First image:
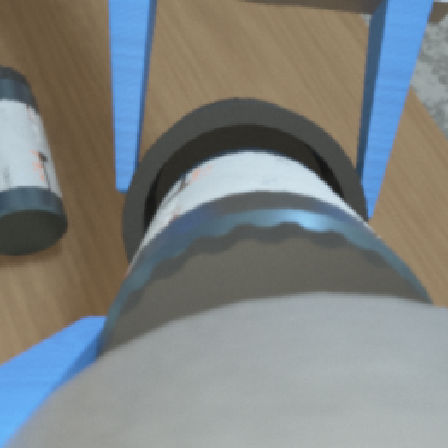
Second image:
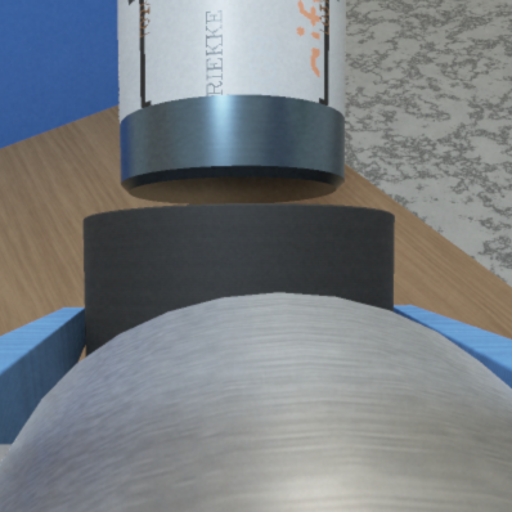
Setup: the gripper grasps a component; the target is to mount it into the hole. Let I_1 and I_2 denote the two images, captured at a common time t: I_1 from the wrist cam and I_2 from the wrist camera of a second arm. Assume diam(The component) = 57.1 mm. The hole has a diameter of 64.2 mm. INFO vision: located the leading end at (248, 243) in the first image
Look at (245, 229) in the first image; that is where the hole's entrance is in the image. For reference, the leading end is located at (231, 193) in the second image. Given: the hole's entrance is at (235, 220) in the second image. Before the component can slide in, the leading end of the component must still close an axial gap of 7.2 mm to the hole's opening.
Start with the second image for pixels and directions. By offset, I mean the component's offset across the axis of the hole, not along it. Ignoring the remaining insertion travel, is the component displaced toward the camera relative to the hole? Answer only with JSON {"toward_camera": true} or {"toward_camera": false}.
{"toward_camera": false}

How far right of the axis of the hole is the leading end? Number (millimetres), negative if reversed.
-1.1
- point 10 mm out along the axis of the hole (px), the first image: (246, 236)
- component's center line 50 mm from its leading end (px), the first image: (255, 287)
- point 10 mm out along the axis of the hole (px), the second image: (235, 180)
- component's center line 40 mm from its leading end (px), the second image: (230, 36)
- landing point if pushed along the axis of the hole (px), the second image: (231, 221)
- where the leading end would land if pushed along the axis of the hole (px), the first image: (247, 238)

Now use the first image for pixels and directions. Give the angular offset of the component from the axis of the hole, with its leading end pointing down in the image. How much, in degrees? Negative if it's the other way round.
0

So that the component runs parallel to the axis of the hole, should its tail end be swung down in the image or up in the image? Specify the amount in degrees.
0°
